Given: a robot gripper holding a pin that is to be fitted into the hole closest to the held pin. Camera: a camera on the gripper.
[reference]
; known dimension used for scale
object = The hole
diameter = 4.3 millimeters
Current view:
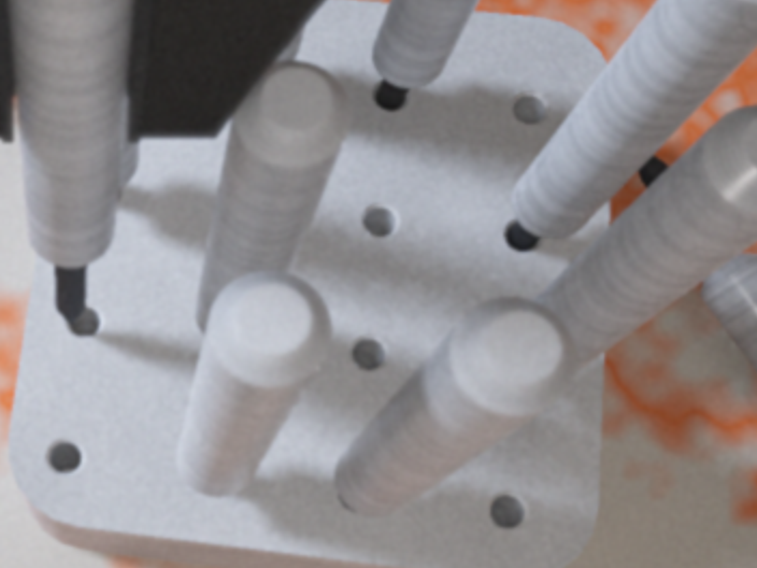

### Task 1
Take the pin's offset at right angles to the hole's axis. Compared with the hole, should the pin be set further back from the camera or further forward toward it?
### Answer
Further back

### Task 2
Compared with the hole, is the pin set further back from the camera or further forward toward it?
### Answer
Further forward

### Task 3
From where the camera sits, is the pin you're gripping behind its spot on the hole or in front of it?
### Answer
In front

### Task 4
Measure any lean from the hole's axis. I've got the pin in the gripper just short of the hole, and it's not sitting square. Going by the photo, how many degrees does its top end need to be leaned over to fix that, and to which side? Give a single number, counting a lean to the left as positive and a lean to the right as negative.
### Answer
3°

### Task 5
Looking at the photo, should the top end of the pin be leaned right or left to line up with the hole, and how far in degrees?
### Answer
Left, 3°

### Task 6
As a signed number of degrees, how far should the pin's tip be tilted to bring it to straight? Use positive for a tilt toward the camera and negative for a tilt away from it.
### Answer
-3°

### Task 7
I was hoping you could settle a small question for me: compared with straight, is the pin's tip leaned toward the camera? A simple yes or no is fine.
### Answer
Yes

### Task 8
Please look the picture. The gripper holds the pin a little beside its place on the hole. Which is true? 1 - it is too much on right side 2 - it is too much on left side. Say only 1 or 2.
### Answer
2
